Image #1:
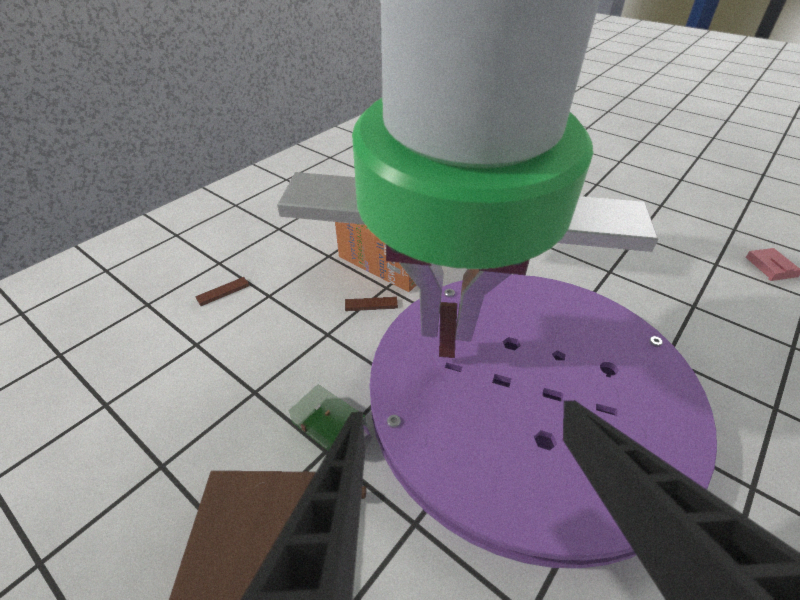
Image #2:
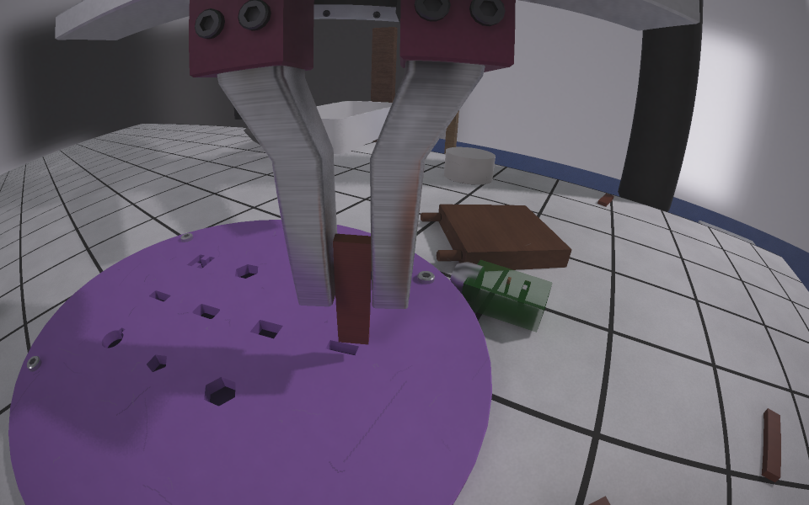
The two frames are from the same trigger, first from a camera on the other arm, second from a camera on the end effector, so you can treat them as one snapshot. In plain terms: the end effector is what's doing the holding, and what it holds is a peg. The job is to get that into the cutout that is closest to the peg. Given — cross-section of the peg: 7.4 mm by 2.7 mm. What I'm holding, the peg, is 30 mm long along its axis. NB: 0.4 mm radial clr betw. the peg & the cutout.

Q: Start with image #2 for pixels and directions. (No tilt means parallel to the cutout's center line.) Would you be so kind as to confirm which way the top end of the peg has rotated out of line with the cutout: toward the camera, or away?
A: Toward

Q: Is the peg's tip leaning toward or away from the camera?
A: It's leaning away from the camera.

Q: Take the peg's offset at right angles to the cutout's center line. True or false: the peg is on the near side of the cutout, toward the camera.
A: True

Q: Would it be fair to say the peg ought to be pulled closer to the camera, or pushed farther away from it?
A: pushed

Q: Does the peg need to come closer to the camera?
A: No.

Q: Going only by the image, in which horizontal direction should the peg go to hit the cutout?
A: Leftward

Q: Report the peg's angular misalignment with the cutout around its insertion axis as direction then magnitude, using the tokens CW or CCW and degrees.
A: CCW 12

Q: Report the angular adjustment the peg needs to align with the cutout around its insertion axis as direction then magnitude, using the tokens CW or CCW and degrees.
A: CW 12
